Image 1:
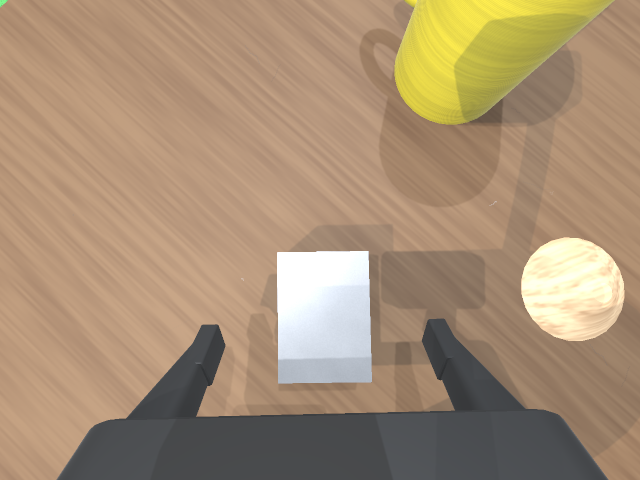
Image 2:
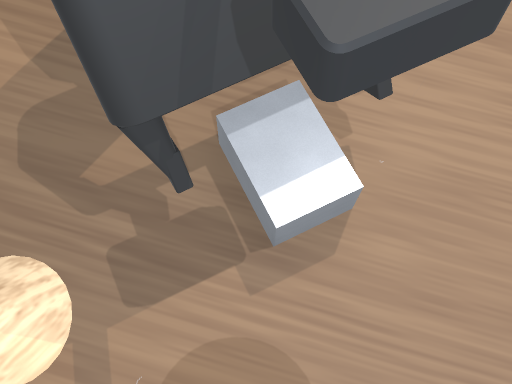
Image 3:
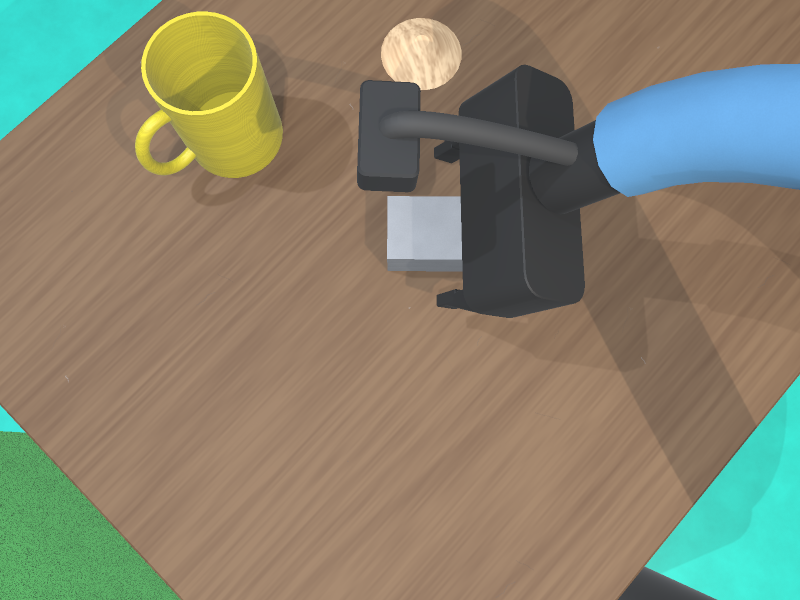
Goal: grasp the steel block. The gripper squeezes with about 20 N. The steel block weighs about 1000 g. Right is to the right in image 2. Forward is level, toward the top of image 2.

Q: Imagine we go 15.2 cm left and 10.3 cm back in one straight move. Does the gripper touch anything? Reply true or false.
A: true
